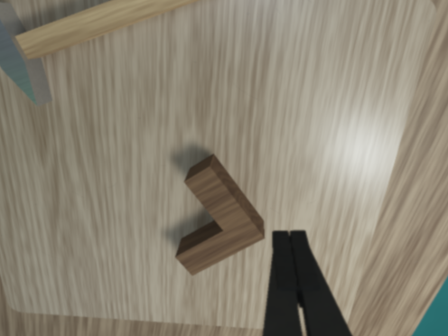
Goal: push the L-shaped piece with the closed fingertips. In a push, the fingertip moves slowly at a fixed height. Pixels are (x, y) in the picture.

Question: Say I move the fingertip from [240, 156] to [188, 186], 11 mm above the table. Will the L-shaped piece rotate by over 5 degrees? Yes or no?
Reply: Yes
